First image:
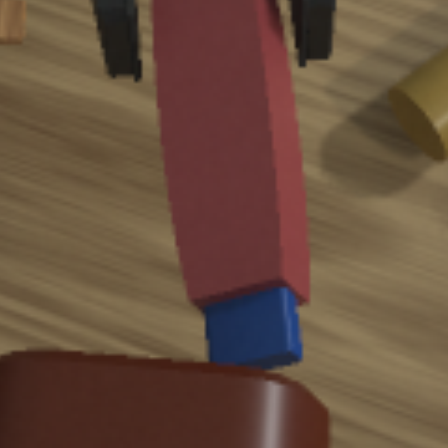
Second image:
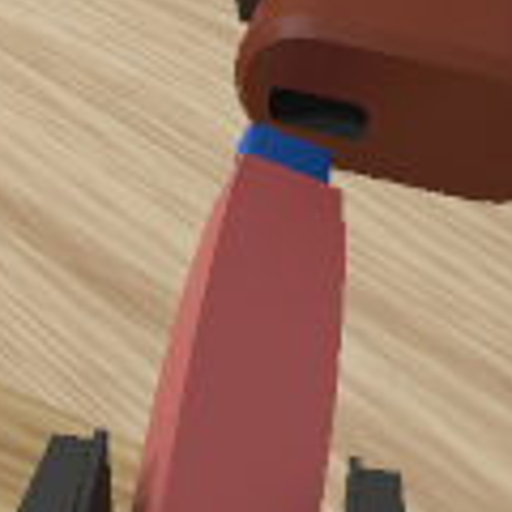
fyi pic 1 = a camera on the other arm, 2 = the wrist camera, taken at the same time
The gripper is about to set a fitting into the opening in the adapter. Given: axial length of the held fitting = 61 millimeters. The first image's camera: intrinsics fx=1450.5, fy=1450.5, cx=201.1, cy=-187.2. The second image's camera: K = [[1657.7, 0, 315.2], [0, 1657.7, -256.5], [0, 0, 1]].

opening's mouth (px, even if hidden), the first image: [232, 403]
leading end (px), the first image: [256, 366]
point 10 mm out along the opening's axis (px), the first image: [241, 286]
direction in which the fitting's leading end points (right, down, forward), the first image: [0.09, 0.75, -0.65]
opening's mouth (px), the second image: [317, 113]
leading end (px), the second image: [285, 148]
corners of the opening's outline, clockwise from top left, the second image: [269, 84], [368, 106], [366, 143], [268, 120]
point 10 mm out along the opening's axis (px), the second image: [283, 198]
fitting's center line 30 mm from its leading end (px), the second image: [233, 458]
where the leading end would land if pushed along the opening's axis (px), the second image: [298, 118]
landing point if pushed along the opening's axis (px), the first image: [253, 410]
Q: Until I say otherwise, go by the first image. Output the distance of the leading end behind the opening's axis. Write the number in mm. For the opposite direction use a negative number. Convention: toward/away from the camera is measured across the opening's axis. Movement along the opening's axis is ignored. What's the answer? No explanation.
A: 1.1
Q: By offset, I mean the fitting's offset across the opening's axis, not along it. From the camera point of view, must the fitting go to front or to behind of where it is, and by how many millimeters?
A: To front, 1.1 mm
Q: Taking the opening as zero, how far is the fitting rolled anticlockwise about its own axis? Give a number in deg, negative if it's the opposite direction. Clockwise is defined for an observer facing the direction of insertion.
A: -21.7
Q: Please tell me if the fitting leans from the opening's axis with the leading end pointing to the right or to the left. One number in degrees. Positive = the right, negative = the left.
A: 10.3
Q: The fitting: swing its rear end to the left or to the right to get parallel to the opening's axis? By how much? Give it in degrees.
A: right, 10.3 degrees
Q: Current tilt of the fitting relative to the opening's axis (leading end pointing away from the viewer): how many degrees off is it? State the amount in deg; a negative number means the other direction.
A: 0.6
